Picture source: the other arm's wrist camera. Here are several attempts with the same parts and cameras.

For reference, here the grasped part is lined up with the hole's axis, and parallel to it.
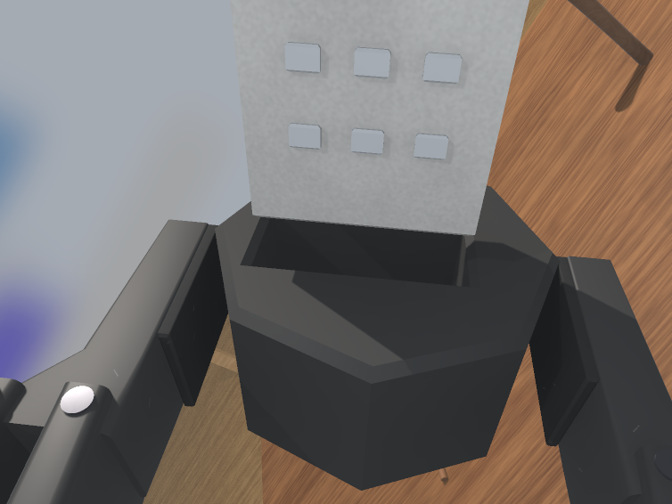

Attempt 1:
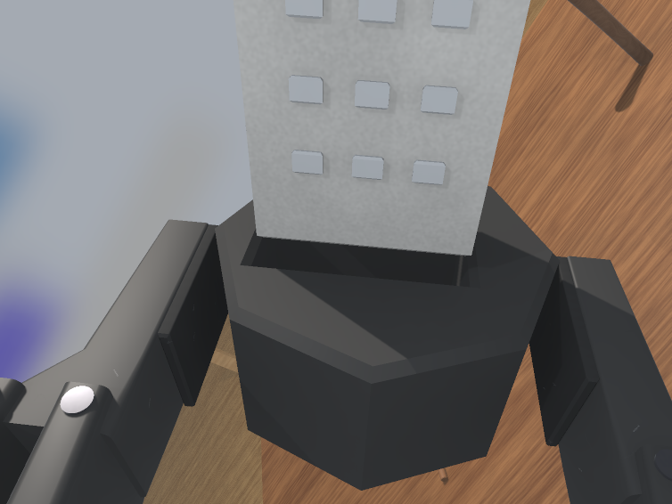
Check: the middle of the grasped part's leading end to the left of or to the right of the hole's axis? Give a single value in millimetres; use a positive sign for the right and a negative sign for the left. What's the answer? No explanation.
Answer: 0.3
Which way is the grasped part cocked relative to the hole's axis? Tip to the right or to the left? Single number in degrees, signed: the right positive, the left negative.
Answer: 0

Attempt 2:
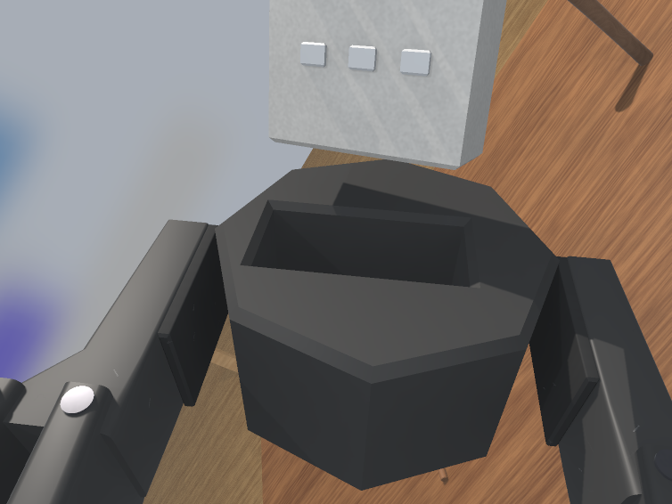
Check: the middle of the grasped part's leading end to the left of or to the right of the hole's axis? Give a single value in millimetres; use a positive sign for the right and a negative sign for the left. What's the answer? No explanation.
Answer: 1.0
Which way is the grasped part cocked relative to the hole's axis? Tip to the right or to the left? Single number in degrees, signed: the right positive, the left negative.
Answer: -1

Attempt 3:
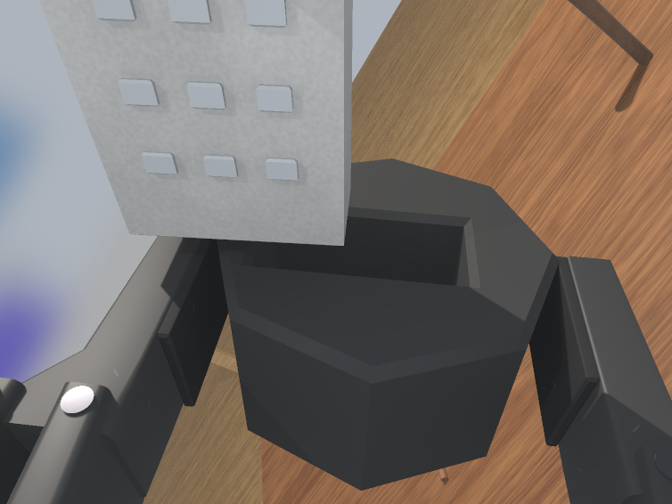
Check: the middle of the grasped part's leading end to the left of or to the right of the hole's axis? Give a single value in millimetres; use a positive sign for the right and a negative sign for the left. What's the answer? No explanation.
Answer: -22.9
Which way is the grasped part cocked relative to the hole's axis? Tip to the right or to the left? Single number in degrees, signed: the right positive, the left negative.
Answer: 2

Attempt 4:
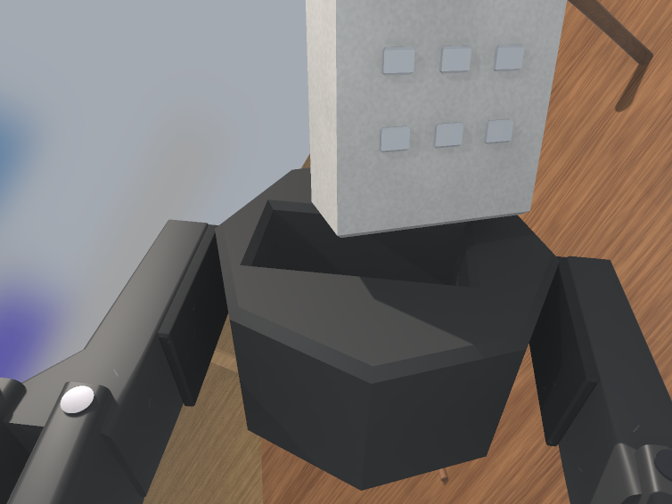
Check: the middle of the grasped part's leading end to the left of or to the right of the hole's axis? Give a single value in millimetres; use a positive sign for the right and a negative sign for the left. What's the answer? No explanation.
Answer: 10.3
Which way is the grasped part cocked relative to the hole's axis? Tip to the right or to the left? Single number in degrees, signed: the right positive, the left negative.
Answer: 3

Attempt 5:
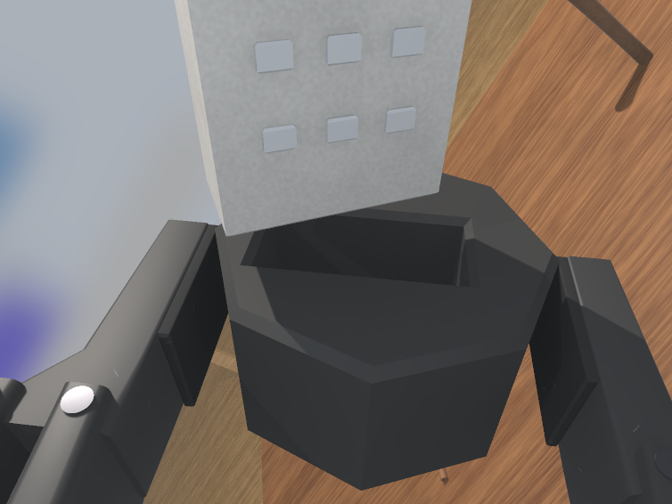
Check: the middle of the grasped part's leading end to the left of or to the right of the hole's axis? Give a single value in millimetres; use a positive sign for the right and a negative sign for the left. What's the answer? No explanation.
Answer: -8.3
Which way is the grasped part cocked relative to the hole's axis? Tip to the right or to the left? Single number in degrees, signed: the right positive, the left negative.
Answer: 0

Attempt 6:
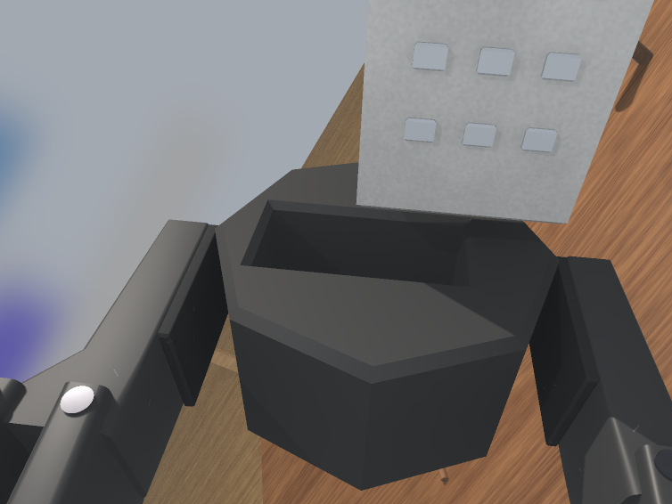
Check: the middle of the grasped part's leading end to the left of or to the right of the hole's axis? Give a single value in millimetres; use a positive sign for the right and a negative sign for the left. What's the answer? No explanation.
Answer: 17.2
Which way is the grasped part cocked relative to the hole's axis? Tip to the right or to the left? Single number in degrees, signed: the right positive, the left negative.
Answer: -1

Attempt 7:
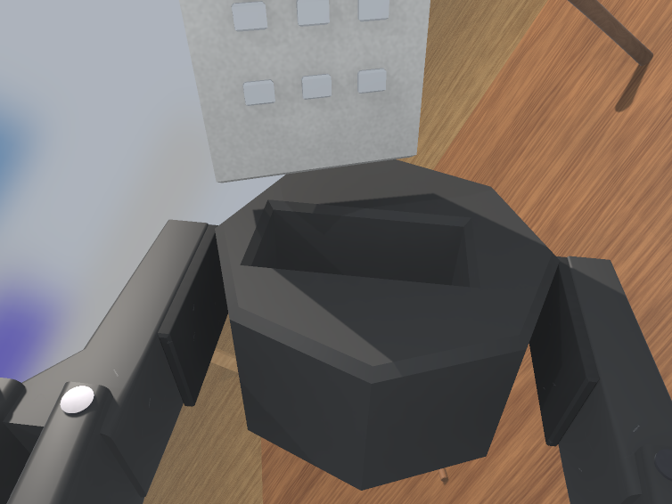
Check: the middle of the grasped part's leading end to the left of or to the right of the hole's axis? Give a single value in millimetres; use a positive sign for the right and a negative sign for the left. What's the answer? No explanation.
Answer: -11.0
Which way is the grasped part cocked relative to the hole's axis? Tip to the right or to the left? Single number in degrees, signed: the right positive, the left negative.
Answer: 2
